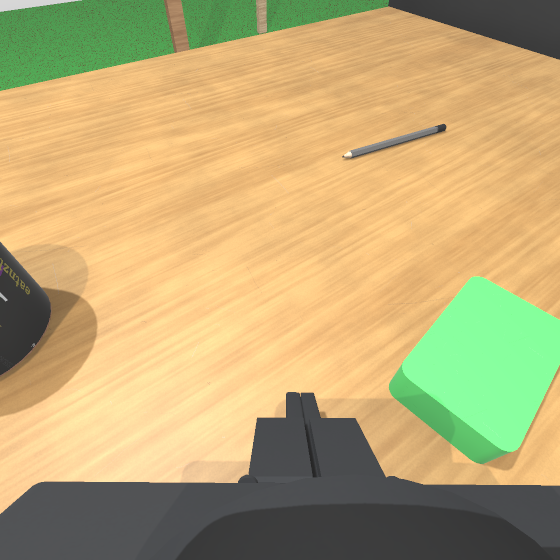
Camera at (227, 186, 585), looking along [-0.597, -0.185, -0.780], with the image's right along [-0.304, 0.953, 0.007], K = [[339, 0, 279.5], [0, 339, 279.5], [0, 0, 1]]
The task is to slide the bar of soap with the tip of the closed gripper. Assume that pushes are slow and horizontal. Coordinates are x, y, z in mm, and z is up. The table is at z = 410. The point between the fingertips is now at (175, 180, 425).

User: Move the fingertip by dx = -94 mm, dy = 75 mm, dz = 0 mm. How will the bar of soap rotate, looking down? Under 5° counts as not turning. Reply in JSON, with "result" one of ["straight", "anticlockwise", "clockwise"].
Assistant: {"result": "clockwise"}
